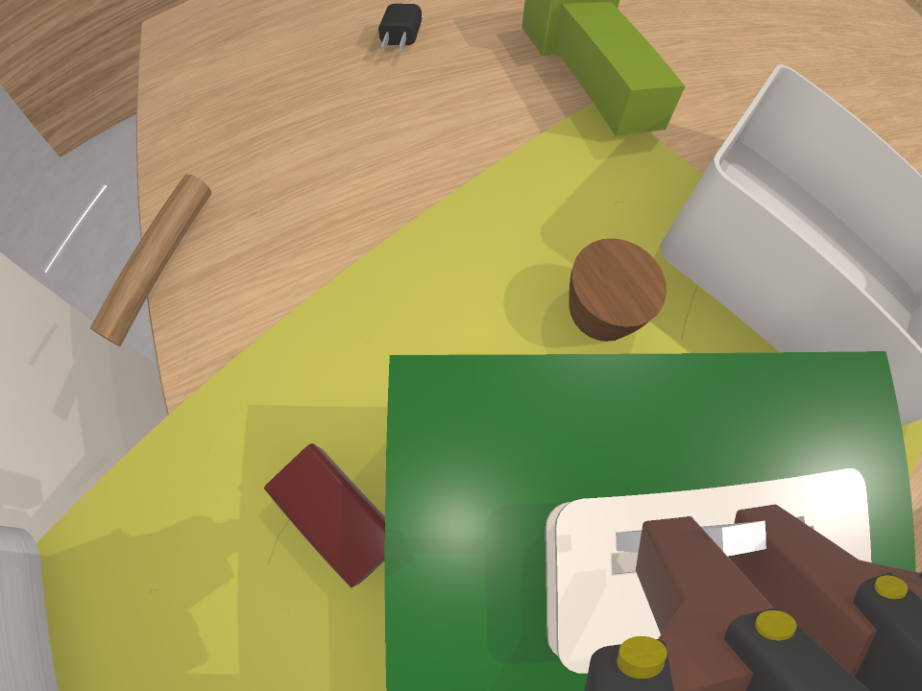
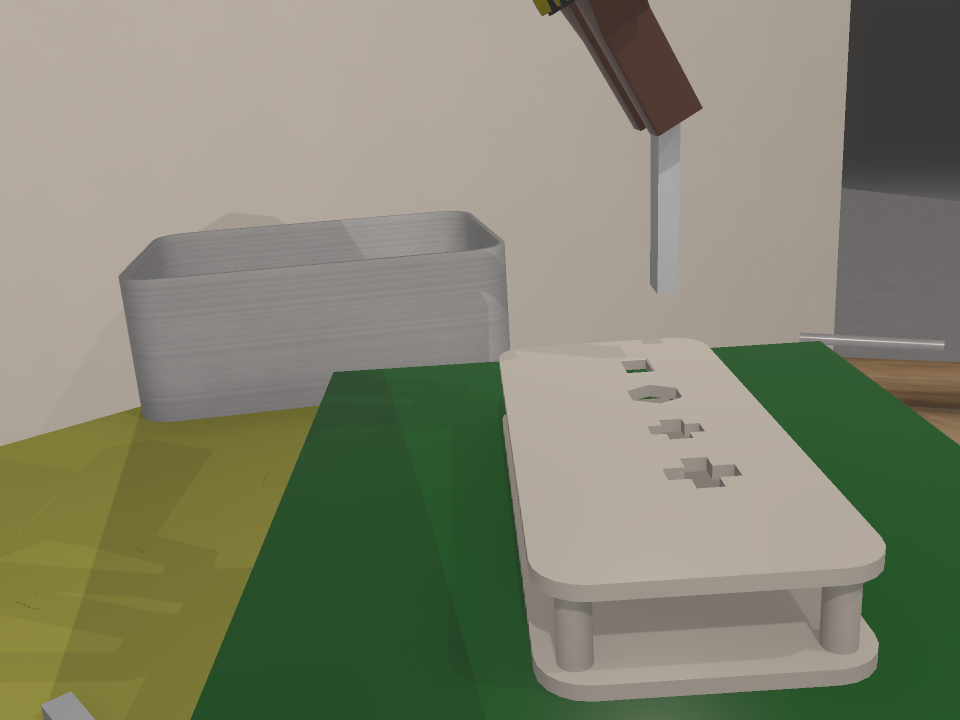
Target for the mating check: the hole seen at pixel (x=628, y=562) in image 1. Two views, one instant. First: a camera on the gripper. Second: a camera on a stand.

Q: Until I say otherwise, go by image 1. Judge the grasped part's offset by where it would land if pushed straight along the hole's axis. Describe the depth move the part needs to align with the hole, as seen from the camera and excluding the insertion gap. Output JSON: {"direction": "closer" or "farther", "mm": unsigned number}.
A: {"direction": "farther", "mm": 5.4}
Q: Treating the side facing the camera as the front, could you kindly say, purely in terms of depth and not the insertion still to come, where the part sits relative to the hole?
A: In front of it
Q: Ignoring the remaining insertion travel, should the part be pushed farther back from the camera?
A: Yes.
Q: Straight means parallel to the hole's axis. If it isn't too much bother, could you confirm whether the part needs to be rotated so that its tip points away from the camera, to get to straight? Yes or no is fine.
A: Yes
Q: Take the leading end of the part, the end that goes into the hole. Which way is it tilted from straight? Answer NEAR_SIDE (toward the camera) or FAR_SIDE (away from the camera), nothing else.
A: NEAR_SIDE
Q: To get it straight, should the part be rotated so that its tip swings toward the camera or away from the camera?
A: Away from the camera
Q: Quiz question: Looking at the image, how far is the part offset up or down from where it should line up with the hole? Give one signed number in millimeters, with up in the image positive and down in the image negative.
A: +5.6 mm
